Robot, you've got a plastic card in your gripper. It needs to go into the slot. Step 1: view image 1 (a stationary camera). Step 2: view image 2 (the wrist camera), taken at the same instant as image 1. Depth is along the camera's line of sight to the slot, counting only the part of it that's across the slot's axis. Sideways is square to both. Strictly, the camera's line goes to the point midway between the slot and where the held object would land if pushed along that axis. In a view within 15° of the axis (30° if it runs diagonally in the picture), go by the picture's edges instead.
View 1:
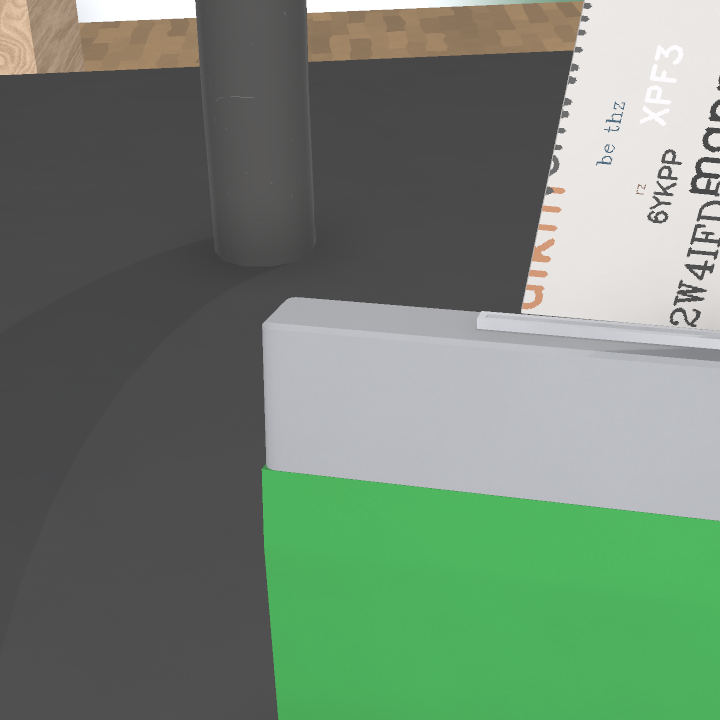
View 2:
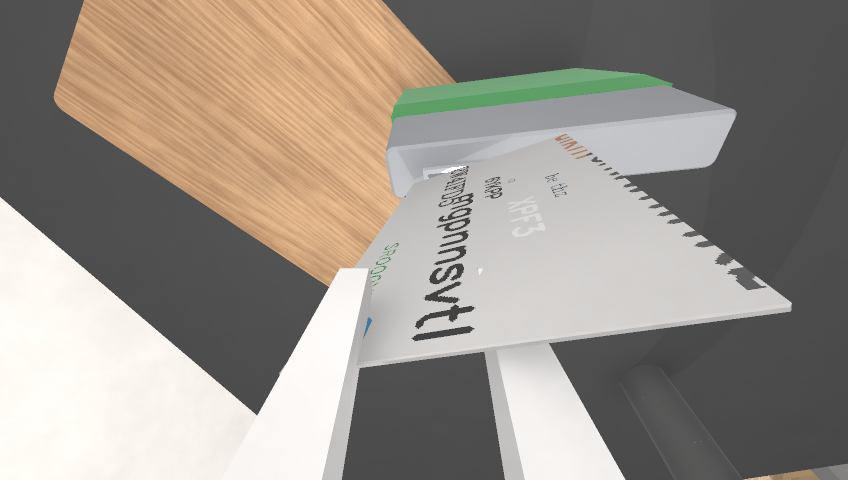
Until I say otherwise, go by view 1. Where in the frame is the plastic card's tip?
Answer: [643, 323]

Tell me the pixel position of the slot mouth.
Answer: [609, 325]

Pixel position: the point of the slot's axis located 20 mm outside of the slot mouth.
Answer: [615, 239]

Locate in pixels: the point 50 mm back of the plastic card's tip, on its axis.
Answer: [699, 112]

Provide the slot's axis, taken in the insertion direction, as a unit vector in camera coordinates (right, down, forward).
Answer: [0.00, 0.93, 0.36]

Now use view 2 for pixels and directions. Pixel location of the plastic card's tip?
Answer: [483, 161]

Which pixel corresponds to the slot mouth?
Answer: [503, 169]

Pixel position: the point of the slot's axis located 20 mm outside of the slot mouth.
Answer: [516, 197]

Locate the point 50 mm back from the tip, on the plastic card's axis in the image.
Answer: [480, 218]

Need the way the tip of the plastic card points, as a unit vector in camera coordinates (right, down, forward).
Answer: [0.19, -0.44, 0.88]

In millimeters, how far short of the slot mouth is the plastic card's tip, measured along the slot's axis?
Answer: 3.0 mm

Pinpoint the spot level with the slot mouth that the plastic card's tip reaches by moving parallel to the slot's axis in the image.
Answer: [482, 157]

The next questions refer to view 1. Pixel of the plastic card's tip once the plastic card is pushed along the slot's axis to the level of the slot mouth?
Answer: [642, 336]

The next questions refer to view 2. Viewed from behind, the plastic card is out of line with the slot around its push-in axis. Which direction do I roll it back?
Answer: Clockwise

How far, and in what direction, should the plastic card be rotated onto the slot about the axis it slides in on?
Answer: 16 degrees clockwise

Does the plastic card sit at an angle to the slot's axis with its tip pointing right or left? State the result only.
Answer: right

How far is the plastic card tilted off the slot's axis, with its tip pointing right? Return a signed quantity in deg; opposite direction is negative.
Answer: 5

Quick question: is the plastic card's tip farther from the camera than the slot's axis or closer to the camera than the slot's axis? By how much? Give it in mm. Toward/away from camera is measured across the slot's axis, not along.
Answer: closer, 7.8 mm

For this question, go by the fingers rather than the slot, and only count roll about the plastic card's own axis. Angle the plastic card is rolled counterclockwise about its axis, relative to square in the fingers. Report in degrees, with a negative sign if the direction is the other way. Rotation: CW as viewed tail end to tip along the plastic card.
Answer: 21

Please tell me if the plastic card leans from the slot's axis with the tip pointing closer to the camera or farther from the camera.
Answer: farther

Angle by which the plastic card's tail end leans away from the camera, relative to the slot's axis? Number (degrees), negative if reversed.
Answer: -14

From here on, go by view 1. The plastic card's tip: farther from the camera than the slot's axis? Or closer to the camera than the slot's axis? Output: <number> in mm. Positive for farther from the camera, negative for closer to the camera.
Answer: -5.9
